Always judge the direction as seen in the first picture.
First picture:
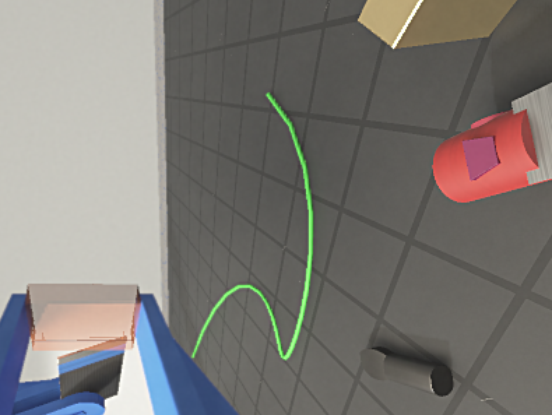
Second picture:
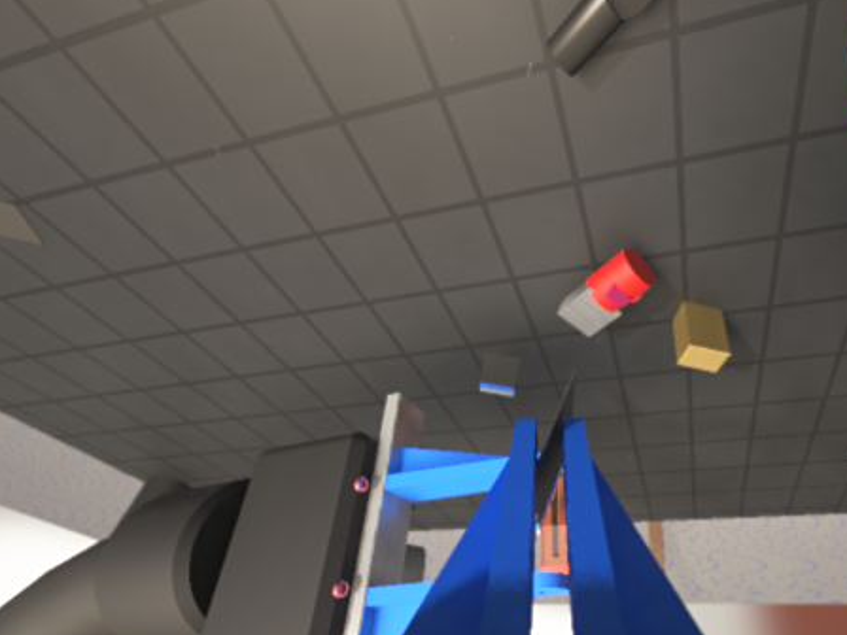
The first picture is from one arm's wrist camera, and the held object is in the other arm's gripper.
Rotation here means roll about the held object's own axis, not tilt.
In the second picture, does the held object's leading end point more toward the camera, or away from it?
away

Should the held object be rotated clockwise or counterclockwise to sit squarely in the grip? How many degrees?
20 degrees clockwise

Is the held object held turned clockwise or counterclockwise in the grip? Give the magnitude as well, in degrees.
20 degrees counterclockwise
